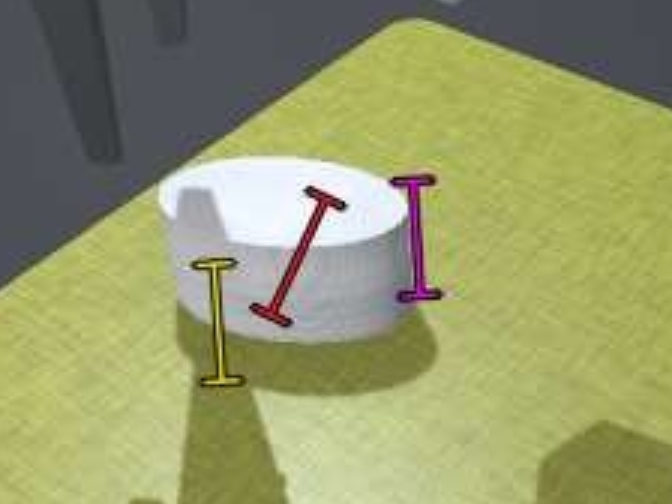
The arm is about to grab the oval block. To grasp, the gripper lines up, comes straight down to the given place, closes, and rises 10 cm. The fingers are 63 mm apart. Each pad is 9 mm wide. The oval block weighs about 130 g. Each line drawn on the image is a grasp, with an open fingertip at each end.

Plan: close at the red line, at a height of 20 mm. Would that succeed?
Yes.
